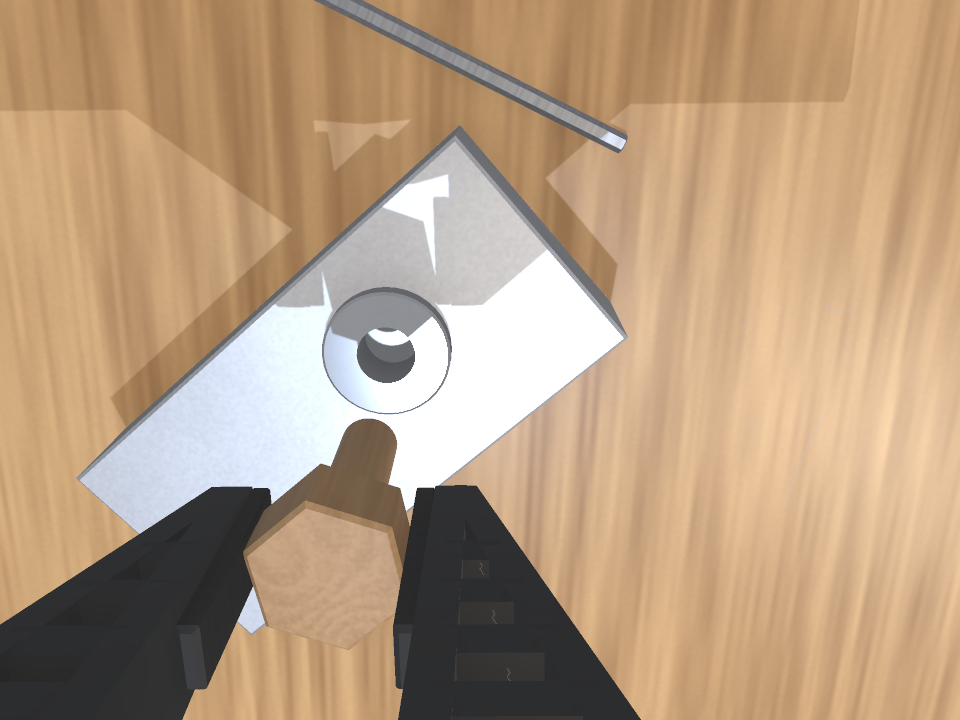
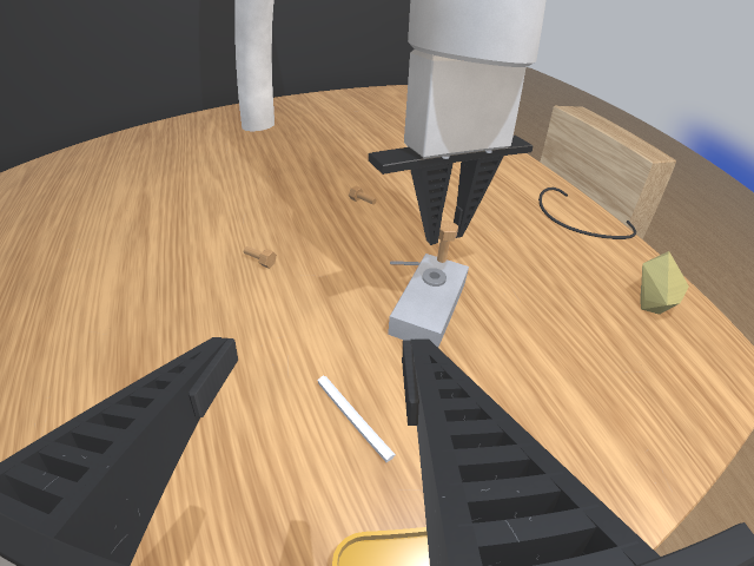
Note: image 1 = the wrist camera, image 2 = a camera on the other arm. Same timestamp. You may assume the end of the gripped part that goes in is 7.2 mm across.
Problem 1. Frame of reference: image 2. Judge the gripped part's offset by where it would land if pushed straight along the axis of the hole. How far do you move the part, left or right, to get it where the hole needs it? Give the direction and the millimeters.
3.2 mm left
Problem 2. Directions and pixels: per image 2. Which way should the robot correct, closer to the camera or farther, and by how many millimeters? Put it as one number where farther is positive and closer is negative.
+4.1 mm
